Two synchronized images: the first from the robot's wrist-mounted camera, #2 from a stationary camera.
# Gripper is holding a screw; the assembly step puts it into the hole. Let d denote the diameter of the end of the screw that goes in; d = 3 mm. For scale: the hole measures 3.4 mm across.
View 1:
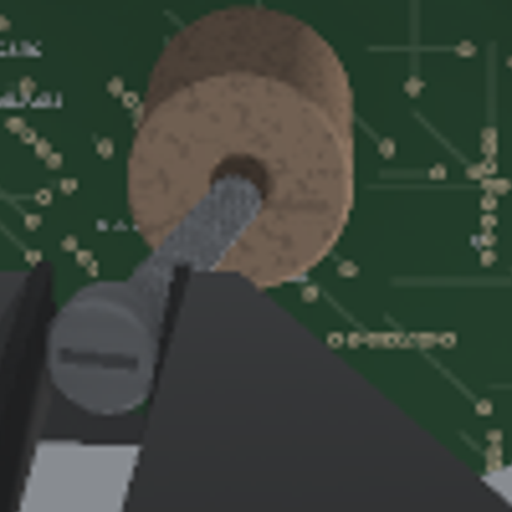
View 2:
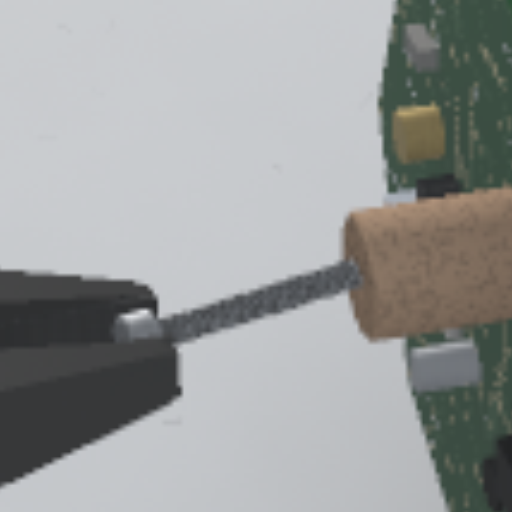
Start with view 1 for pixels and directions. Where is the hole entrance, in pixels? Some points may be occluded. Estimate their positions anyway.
(239, 186)
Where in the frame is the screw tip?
(235, 199)
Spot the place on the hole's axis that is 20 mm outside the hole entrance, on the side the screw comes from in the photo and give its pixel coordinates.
(225, 315)
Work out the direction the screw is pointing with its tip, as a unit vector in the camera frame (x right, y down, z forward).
[0.22, -0.25, 0.94]
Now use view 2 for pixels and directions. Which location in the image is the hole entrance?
(358, 277)
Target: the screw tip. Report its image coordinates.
(354, 273)
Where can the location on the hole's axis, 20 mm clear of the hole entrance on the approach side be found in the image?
(156, 310)
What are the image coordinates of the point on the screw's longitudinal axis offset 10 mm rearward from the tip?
(262, 302)
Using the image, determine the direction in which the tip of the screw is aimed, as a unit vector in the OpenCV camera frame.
[0.85, -0.30, 0.43]
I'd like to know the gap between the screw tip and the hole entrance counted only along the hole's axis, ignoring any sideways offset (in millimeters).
0.4
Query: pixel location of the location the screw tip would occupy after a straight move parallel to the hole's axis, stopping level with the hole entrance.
(359, 272)
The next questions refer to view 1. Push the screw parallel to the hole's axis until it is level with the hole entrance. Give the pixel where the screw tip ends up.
(236, 197)
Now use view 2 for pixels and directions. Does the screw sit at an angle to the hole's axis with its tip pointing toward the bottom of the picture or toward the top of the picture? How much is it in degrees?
8 deg up
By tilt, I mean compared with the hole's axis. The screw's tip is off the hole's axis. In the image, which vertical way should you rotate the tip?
Down
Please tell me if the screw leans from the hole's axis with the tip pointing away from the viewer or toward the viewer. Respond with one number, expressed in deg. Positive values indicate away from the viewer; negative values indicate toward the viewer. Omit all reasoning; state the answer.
10
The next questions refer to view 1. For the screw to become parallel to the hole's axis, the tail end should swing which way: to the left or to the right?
Right
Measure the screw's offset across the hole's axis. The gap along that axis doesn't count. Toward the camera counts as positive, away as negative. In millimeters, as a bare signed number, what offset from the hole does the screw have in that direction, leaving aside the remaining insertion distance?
-0.7
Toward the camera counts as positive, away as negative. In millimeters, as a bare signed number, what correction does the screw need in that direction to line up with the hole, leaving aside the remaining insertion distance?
0.7
